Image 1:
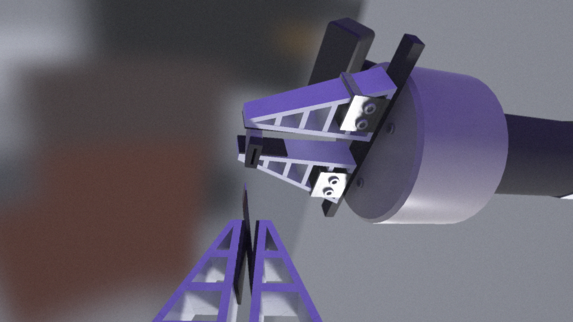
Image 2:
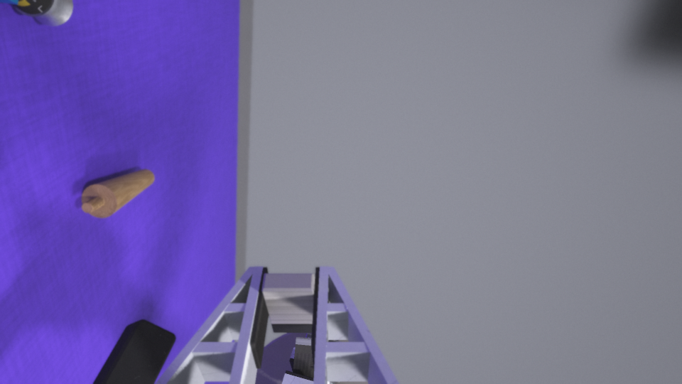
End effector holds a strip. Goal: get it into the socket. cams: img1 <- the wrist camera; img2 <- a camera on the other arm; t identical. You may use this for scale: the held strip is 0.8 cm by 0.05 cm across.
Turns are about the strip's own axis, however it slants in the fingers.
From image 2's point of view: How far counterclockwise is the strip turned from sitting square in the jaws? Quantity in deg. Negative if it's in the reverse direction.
11
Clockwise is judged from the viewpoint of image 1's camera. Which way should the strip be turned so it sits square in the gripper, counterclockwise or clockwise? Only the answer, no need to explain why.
Counterclockwise
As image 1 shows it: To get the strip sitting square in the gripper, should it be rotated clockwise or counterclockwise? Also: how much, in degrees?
11° counterclockwise
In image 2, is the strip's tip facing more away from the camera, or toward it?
Toward
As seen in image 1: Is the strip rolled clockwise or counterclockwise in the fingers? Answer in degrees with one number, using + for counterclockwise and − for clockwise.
-11
